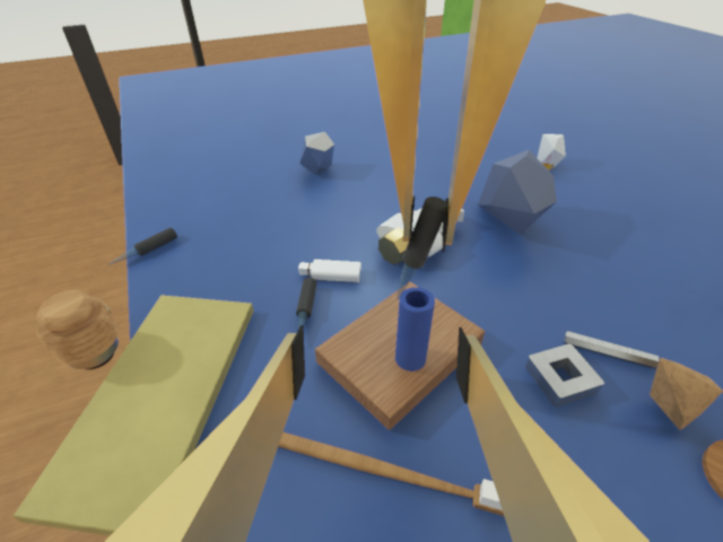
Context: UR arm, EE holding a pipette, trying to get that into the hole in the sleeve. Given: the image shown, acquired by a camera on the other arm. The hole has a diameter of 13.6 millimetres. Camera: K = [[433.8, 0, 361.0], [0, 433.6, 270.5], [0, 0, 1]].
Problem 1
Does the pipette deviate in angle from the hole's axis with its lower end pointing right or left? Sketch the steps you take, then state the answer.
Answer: Lower end at (397, 298)
50 mm back along its center line: (428, 223)
If it were straight, that would be at (402, 223)
The difference has a component of 26.0 px right
At about 2.13 px/mm, that's 26.0 / 2.13 = 12.2 mm
Its back end leans asin(12.2 / 50) = 14° that way, so its lower end points left
Answer: Left
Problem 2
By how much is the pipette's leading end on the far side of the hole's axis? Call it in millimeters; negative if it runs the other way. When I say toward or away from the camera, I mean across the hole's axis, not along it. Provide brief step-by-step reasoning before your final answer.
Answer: Lower end at (397, 298), hole at (417, 299)
Gap along the axis ≈ 6.6 mm
Pushed straight in, it lands at (396, 307)
Its miss has a component of 10.0 px closer to the camera
Scale that way ≈ 1.28 px/mm
Offset = 10.0 / 1.28 = 7.8 mm
Answer: -7.8
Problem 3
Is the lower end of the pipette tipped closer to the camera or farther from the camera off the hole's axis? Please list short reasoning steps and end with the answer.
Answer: If it were straight, the pipette would be seen about 45° from end-on
It's seen about 51° from end-on
Its back end leans 51 - 45 = 6° farther from the camera, so its lower end points closer to the camera
Answer: Closer
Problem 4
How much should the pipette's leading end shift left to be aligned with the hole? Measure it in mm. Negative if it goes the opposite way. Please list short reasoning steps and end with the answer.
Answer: Lower end at (397, 298), hole at (417, 299)
Gap along the axis ≈ 6.6 mm
Pushed straight in, it lands at (396, 307)
Its miss has a component of 19.5 px left
Scale that way ≈ 1.79 px/mm
Offset = 19.5 / 1.79 = 10.9 mm
Answer: -10.9
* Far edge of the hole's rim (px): (417, 290)
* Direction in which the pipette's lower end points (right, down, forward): [-0.25, 0.76, 0.60]
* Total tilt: 15°
